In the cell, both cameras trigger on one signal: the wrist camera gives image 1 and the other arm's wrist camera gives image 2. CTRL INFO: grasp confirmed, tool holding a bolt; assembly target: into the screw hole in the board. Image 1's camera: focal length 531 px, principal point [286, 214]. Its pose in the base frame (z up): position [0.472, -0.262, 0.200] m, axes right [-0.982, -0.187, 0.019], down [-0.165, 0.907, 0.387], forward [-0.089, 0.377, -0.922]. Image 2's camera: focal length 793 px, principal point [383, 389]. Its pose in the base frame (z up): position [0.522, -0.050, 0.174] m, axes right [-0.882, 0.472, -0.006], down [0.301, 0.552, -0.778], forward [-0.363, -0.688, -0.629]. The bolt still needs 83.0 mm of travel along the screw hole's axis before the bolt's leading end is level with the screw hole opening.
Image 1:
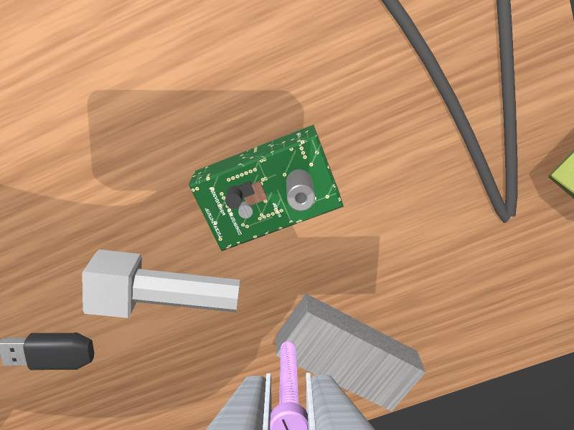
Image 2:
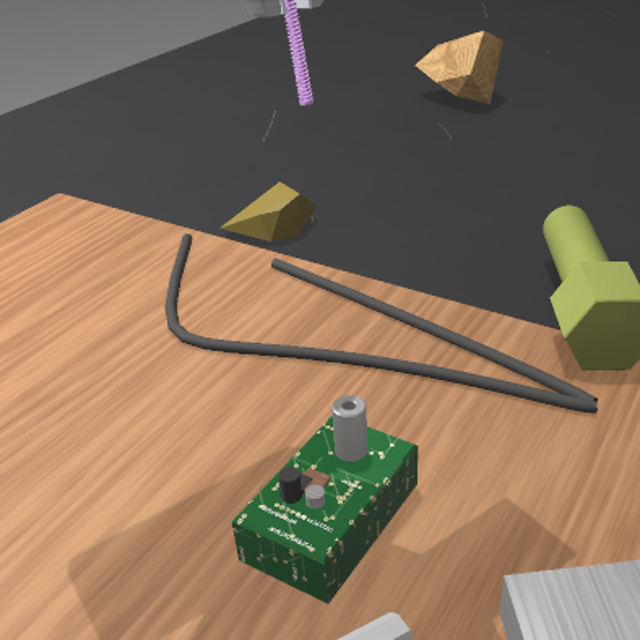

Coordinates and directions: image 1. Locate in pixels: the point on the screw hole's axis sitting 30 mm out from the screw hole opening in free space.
[305, 236]
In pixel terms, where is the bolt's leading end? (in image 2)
[306, 103]
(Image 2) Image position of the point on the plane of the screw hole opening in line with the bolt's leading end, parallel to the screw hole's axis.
[327, 410]
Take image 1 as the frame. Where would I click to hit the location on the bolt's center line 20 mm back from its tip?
[289, 409]
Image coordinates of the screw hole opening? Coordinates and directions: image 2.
[349, 405]
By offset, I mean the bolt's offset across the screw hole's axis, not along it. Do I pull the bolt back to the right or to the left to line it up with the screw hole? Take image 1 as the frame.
right
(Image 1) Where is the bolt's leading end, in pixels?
[288, 348]
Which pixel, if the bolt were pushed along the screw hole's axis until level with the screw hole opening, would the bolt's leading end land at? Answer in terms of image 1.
[283, 193]
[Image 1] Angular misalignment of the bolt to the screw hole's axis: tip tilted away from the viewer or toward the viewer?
away
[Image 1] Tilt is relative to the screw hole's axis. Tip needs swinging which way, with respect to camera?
Toward the camera.
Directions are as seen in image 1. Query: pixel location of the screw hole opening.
[301, 198]
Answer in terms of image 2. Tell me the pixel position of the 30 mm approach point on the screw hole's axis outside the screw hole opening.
[345, 313]
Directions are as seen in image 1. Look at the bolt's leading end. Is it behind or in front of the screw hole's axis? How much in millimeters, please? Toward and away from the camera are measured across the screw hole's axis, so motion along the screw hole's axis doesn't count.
in front, 2.3 mm
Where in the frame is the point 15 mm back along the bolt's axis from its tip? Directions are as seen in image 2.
[293, 24]
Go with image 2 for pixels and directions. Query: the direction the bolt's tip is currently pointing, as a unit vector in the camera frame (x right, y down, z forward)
[0.13, 0.85, 0.52]
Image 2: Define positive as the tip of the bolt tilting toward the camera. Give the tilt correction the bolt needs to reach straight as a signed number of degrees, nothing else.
-8
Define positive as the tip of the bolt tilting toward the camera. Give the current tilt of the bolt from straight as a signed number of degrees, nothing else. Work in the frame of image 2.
8
